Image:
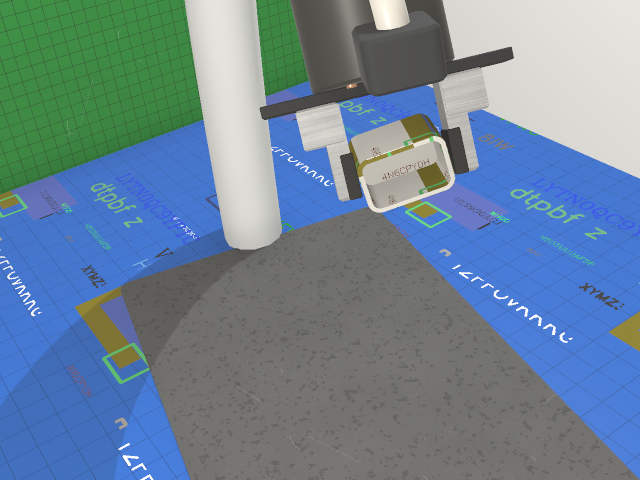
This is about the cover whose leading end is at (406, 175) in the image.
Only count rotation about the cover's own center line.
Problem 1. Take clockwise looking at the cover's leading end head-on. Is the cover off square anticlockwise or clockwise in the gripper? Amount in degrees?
6.4° anticlockwise
